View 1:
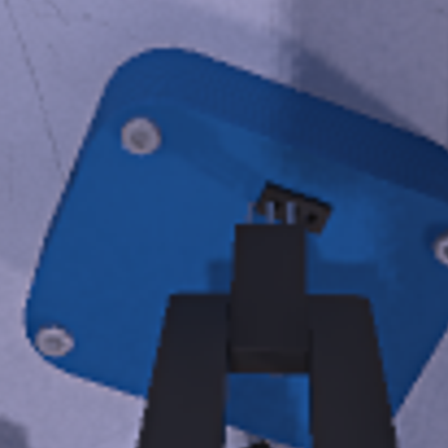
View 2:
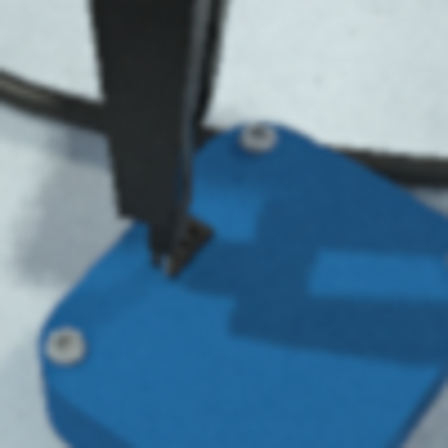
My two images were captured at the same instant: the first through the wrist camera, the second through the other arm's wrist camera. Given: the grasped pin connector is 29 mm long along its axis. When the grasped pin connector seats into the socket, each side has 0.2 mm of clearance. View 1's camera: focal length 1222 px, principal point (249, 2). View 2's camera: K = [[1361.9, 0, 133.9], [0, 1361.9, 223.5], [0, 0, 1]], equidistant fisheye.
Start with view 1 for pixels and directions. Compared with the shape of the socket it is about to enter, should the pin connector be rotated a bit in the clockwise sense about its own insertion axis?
Yes
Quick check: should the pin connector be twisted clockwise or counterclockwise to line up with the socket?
clockwise
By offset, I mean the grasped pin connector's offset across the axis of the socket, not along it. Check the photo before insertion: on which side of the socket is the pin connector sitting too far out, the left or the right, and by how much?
The left, 3.0 mm
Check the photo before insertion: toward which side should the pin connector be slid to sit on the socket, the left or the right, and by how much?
The right, 3.0 mm
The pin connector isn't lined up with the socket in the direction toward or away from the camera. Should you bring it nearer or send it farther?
Farther
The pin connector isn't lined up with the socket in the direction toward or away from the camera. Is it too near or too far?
Too near
